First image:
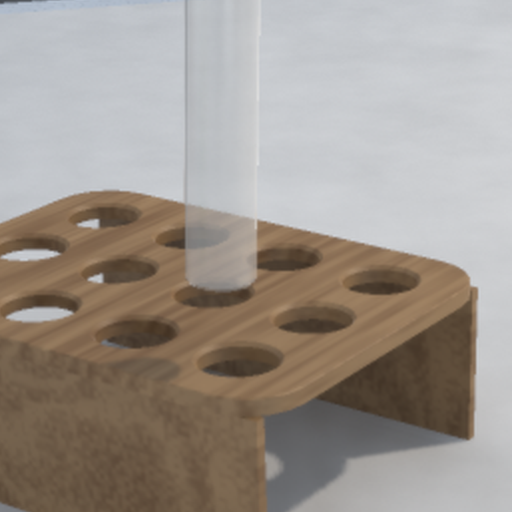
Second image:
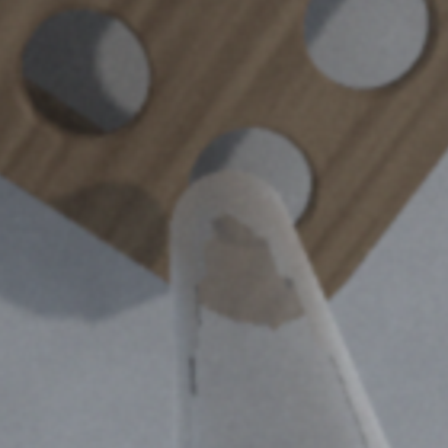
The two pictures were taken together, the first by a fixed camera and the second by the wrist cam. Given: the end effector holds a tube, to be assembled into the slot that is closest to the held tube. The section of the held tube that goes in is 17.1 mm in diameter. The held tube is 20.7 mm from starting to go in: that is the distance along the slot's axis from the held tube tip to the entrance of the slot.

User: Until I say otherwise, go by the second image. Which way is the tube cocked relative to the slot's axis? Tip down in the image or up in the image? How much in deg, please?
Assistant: down, 1 deg
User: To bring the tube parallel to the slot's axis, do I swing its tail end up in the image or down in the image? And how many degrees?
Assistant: down, 1 deg
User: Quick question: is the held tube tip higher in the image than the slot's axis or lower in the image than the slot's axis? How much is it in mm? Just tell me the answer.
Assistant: lower, 0.1 mm
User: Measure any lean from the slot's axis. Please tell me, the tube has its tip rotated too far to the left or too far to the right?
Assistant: Too far to the left.
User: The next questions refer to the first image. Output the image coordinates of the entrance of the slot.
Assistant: (238, 358)
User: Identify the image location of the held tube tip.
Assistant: (220, 280)
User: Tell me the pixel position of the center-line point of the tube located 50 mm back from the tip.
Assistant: (221, 75)
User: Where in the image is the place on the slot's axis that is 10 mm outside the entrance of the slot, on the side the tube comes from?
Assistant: (237, 321)
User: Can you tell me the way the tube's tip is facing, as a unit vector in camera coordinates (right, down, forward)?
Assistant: [-0.05, 0.90, 0.43]
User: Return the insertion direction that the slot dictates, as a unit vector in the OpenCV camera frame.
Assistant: [-0.01, 0.89, 0.45]
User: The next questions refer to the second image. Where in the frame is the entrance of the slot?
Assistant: (250, 190)
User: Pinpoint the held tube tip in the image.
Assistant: (229, 226)
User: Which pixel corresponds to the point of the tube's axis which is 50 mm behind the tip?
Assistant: (256, 353)
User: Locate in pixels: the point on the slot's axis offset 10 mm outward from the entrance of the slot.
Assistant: (252, 206)
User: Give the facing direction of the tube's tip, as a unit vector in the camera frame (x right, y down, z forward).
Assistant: [-0.11, -0.28, 0.95]
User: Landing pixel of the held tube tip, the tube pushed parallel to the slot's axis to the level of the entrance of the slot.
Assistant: (228, 191)
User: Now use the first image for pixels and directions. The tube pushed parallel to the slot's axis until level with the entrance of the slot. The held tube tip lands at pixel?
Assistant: (223, 359)
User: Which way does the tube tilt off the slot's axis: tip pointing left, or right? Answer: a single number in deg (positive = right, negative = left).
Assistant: -2
